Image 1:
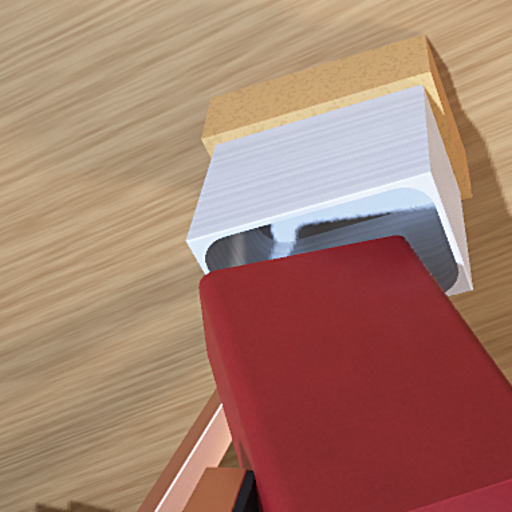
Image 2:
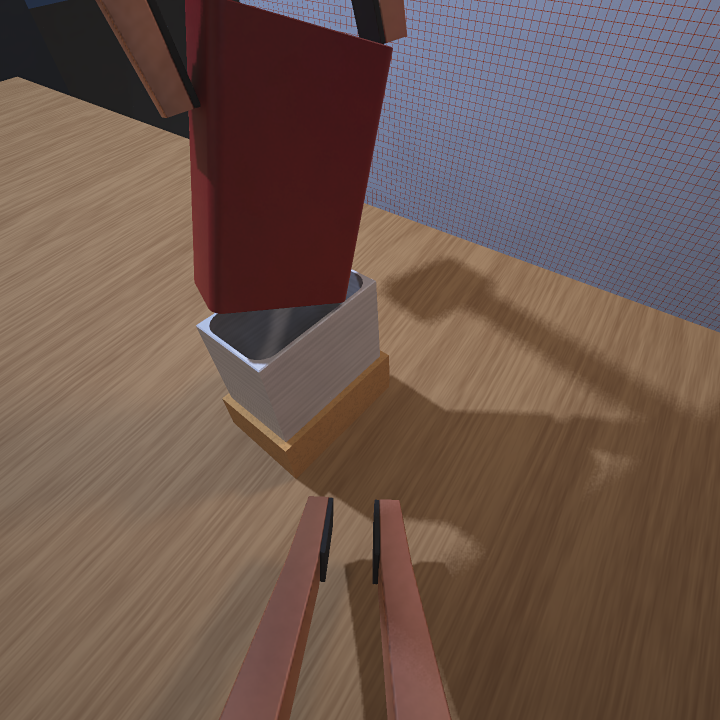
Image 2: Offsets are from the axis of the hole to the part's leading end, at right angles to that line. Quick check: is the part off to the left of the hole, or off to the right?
It's off to the left.

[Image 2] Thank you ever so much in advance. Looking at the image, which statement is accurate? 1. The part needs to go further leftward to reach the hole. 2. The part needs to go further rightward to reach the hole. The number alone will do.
2

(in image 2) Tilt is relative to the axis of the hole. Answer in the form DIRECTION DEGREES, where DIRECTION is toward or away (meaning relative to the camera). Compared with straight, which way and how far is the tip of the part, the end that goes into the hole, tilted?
toward 9

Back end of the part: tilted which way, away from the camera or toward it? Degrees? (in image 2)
Away from the camera, 9°

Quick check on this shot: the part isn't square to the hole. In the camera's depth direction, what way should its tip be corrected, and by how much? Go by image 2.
Away from the camera, 9°

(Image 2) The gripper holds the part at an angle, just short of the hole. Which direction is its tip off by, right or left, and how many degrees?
Left, 18 degrees

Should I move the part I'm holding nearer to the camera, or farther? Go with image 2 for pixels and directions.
I should move it farther.

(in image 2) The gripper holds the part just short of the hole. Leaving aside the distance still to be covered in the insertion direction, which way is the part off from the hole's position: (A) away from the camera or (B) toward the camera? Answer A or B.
B

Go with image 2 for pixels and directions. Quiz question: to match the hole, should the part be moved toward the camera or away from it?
Away from it

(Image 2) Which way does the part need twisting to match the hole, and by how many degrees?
Counterclockwise, 19°

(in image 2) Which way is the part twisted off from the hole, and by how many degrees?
Clockwise, 19°

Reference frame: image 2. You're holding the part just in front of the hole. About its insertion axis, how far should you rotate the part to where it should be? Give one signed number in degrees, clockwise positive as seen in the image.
-19°
